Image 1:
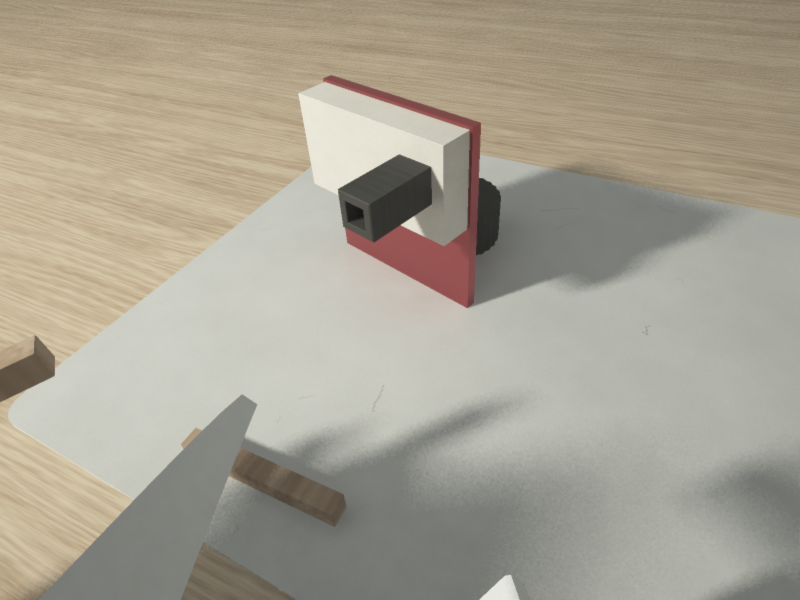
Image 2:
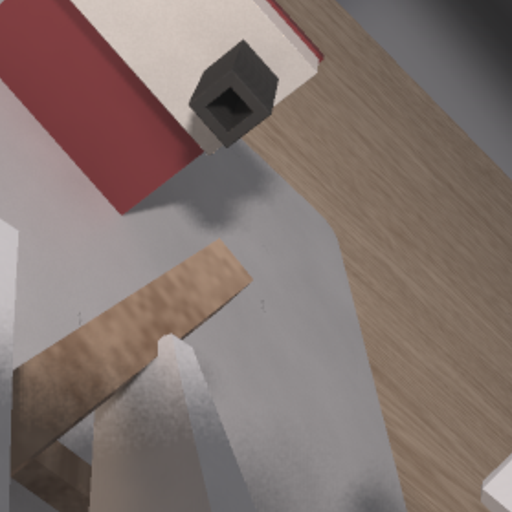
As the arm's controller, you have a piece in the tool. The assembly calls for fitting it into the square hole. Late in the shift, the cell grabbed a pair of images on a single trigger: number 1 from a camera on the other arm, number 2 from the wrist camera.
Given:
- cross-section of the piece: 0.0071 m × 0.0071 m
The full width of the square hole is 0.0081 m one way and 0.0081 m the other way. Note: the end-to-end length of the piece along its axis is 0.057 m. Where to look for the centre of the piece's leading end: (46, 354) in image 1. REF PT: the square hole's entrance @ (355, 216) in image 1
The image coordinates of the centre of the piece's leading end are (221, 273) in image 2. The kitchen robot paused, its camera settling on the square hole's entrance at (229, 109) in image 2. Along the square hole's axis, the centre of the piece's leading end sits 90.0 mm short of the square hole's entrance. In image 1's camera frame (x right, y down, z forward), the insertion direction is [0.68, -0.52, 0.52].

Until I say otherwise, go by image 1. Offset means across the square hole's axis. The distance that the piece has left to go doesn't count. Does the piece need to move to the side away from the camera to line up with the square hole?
Yes

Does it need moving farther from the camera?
Yes.

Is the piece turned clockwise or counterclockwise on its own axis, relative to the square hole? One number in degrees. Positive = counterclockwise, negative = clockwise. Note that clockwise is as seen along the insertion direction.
7

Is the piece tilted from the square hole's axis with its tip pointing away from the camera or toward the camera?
Toward

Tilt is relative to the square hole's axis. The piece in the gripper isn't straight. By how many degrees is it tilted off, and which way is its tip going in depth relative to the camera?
19°, tip toward the camera
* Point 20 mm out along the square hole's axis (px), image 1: (305, 246)
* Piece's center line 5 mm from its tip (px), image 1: (22, 366)
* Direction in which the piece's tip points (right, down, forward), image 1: [0.86, -0.45, 0.23]
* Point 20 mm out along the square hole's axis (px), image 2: (218, 140)
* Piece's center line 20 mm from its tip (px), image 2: (151, 323)
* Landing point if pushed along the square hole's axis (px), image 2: (267, 79)
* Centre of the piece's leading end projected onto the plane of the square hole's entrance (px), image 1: (350, 182)
